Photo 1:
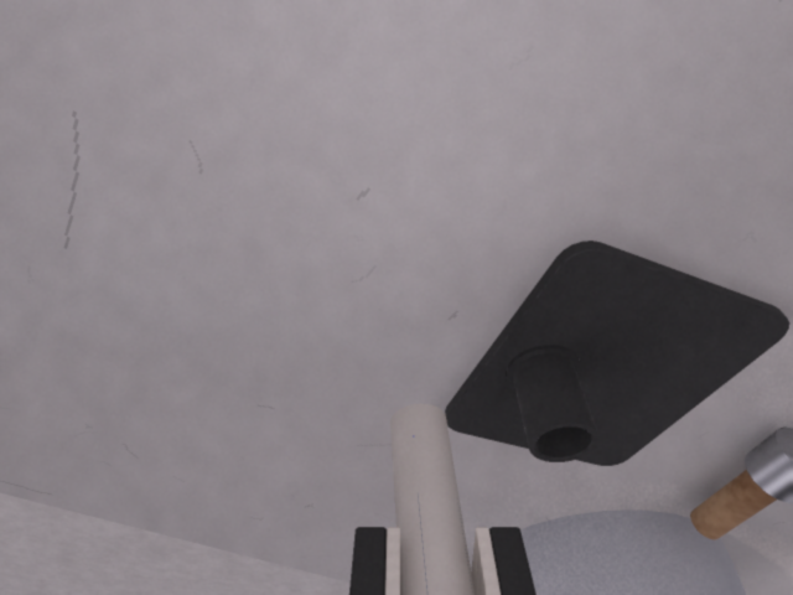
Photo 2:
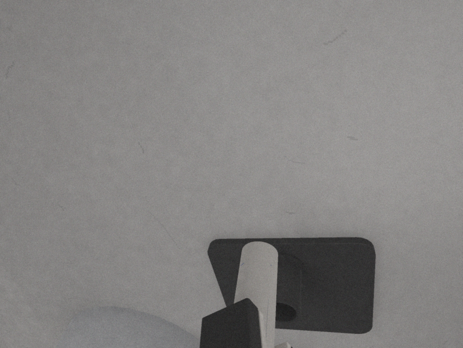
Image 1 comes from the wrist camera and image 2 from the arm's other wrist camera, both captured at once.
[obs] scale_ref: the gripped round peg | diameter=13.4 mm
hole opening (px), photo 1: (563, 443)
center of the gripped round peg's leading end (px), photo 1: (418, 421)
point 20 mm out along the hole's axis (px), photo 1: (586, 521)
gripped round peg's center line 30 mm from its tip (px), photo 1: (432, 552)
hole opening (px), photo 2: (280, 313)
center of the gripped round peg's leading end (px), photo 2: (259, 253)
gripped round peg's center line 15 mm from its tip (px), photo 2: (256, 289)
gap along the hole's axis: 2 mm
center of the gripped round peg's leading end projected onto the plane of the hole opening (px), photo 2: (260, 249)
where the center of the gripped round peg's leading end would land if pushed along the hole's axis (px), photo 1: (418, 415)
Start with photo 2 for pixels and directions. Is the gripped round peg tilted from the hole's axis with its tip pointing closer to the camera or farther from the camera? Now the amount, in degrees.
closer, 3°
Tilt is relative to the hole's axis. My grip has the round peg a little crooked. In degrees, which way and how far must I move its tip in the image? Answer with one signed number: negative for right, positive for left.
-2°
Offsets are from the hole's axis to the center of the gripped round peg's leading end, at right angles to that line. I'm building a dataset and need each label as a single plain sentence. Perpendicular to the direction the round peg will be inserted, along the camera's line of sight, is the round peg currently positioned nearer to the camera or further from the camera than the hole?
It is positioned nearer to the camera.
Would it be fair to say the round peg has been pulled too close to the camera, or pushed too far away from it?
pulled
